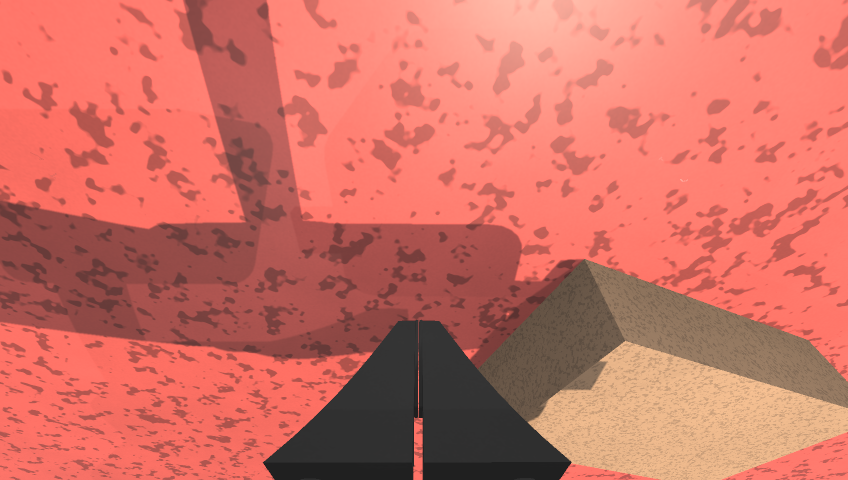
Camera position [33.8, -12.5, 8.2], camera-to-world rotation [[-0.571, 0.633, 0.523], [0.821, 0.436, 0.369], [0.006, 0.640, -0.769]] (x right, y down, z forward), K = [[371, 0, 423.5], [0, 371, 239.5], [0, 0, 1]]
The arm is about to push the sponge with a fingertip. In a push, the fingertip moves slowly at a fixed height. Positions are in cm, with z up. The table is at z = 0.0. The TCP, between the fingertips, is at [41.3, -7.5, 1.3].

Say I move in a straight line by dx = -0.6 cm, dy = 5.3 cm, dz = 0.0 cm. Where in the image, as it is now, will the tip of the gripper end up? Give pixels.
[559, 371]

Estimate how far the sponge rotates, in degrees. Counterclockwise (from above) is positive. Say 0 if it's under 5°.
0

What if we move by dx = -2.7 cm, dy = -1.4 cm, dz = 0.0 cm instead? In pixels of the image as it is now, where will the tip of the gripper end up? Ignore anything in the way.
[431, 249]

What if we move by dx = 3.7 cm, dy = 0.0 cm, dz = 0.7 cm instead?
[355, 399]

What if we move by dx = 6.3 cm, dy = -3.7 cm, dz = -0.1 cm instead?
[231, 378]

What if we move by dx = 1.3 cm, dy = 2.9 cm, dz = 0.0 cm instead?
[469, 374]

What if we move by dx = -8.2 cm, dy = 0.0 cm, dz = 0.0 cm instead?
[672, 95]
